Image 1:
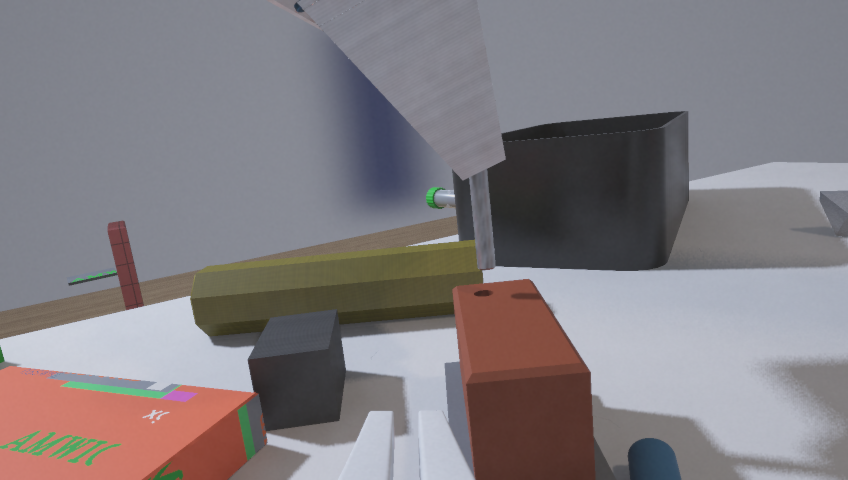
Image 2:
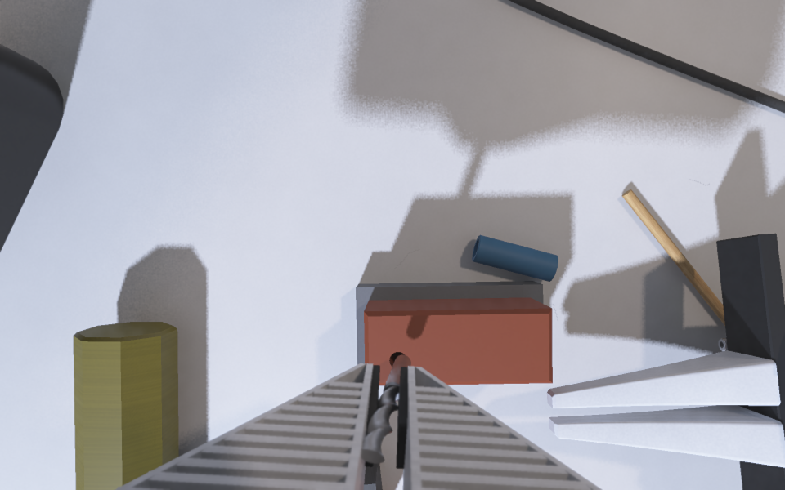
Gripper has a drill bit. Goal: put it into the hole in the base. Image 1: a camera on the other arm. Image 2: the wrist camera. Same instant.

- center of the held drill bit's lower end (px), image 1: [486, 268]
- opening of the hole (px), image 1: [483, 293]
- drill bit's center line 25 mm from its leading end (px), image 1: [478, 179]
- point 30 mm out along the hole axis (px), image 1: [474, 189]
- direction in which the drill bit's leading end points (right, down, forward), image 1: [0.10, 0.99, 0.12]
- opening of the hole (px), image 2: [398, 360]
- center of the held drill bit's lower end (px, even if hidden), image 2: [403, 362]
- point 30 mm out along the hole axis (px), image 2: [398, 390]
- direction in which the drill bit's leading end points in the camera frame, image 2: [0.10, -0.03, 0.99]
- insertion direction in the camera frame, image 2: [0.00, -0.04, 1.00]
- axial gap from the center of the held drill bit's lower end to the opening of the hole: 0.008 m
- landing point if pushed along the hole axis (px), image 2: [402, 356]
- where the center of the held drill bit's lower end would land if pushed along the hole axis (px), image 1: [489, 294]
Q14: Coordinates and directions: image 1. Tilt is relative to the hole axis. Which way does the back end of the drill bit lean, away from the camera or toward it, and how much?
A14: Away from the camera, 6 degrees.
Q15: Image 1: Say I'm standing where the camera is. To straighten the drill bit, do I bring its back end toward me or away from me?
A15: Toward
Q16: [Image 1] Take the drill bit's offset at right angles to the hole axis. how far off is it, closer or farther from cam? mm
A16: closer, 1 mm
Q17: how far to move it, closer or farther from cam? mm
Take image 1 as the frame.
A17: farther, 1 mm
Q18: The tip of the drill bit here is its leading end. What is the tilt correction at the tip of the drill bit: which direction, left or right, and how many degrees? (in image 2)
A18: Left, 6°
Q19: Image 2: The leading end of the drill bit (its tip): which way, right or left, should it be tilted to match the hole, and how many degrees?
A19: Left, 6°
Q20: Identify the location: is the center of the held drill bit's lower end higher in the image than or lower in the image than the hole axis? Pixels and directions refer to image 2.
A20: higher
